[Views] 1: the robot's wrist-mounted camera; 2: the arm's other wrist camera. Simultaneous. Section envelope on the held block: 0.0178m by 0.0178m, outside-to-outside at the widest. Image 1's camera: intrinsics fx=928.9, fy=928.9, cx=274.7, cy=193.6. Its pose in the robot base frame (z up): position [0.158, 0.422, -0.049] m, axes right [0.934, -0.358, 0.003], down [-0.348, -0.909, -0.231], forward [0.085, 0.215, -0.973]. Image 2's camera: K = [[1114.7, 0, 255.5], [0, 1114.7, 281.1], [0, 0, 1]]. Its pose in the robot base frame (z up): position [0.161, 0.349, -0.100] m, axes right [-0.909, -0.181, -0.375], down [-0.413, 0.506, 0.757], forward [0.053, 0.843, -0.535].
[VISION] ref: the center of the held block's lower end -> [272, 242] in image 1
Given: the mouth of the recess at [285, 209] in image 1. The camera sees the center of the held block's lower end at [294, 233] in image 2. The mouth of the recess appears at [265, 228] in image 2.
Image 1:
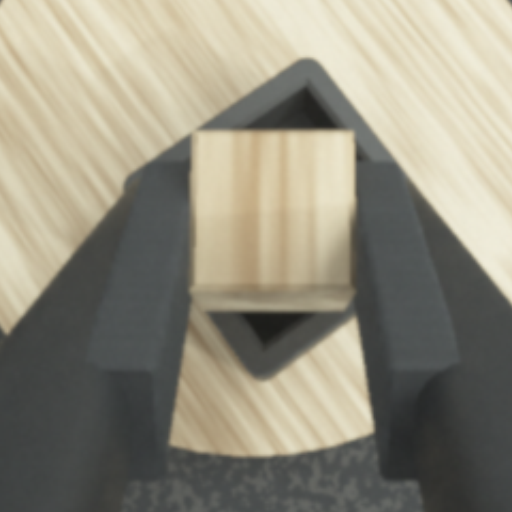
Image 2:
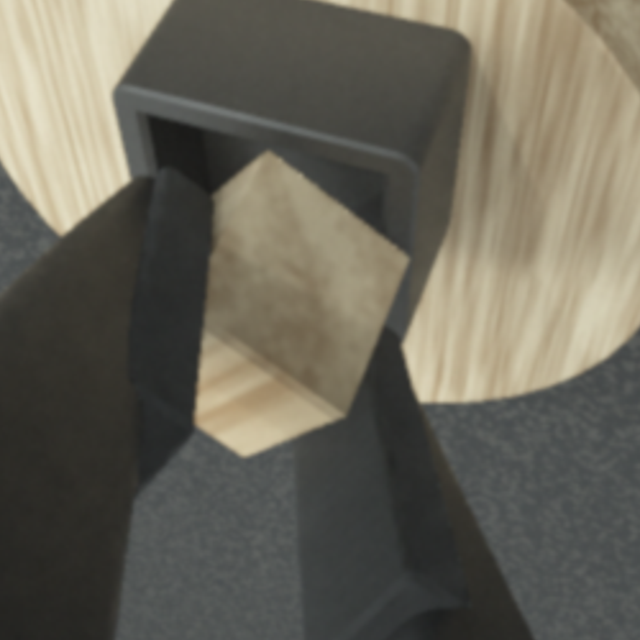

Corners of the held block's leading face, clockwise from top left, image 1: [210, 180], [335, 180], [337, 306], [207, 305]
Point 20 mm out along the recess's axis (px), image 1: [287, 171]
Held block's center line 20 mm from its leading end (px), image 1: [272, 208]
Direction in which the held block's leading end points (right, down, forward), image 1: [0.00, 0.23, 0.97]
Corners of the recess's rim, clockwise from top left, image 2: [142, 116], [382, 177], [375, 327], [172, 268]
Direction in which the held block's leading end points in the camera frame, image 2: [0.37, -0.76, 0.54]
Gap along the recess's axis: 1.7 mm
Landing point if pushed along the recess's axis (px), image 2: [300, 221]
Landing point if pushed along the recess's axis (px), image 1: [272, 244]
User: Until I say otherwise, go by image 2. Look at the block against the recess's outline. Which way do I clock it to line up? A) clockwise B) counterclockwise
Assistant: B
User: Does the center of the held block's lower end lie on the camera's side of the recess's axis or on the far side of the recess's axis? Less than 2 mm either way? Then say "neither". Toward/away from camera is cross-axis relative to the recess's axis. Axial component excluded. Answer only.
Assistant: Camera's side
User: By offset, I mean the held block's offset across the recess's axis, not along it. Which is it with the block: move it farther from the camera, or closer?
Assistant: Move it farther from the camera, 4.0 mm.
